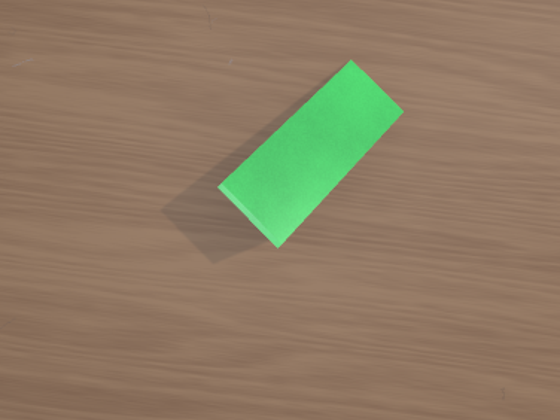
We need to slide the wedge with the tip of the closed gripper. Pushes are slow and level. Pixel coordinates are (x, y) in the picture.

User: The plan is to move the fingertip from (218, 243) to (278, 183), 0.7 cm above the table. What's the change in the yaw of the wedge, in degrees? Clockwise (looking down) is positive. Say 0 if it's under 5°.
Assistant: 0
